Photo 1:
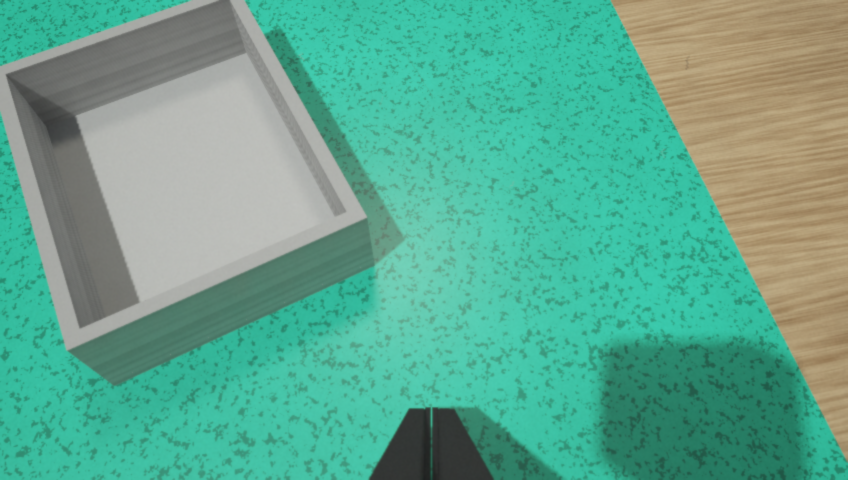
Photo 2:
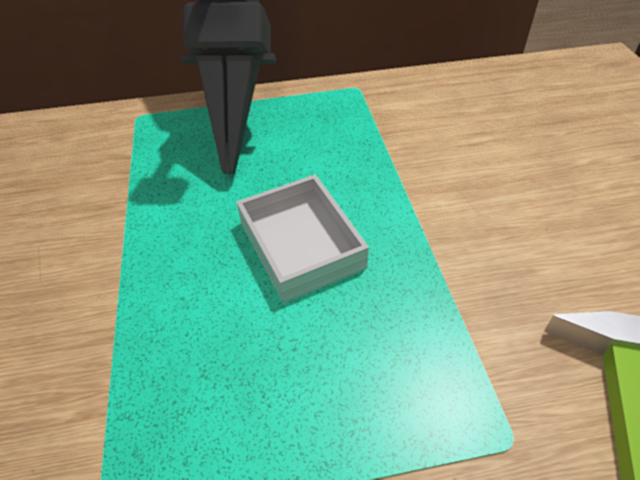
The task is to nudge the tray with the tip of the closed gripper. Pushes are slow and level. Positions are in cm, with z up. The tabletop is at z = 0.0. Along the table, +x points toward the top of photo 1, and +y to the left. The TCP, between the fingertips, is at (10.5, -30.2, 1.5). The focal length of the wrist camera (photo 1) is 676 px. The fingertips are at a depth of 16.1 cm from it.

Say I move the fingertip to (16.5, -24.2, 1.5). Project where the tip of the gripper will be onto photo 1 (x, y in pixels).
(219, 214)

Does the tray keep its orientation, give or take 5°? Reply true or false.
true

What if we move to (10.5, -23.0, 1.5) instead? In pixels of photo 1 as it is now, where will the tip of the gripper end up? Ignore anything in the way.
(129, 428)
